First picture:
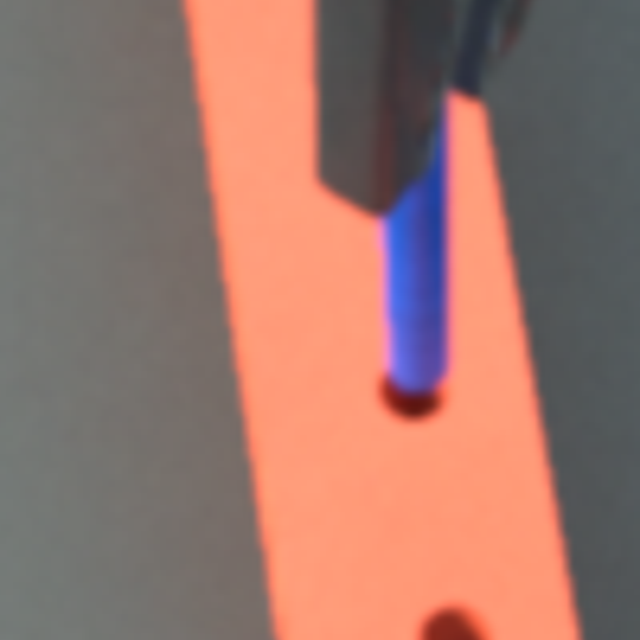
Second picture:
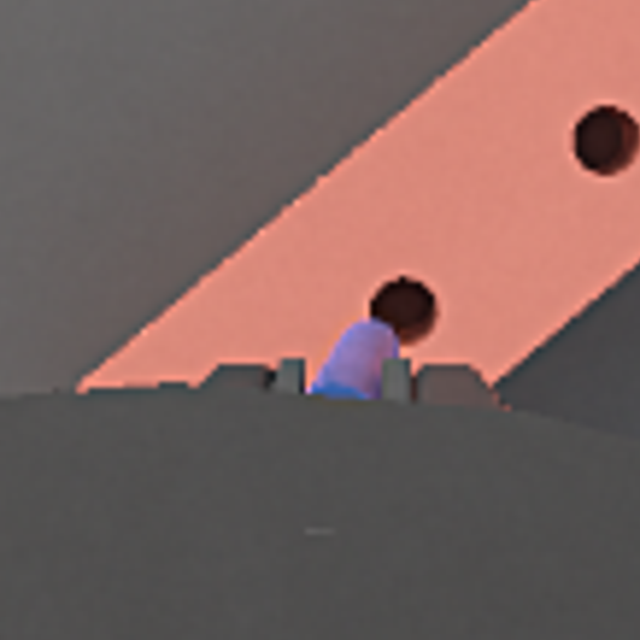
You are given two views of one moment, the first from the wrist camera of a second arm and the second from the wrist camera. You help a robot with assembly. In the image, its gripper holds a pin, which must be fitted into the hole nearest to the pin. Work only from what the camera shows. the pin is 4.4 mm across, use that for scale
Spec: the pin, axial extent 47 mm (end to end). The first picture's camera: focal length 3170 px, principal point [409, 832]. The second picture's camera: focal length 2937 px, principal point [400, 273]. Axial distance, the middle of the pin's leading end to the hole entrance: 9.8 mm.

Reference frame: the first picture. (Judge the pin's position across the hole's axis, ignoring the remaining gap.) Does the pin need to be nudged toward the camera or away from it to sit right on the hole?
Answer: Away from it

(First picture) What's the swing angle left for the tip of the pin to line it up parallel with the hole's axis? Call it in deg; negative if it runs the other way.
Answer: +1

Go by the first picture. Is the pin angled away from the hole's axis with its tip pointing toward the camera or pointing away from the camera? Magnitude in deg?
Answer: 1 degree away
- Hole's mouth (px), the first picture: [413, 390]
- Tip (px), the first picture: [419, 362]
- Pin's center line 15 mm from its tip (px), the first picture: [416, 253]
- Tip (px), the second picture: [368, 350]
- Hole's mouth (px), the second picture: [404, 312]
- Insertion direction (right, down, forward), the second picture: [0.00, -0.06, 1.00]
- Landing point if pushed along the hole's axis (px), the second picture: [370, 339]
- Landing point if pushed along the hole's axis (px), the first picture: [419, 429]

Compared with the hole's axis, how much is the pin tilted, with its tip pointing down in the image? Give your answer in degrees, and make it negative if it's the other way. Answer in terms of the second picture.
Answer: 0
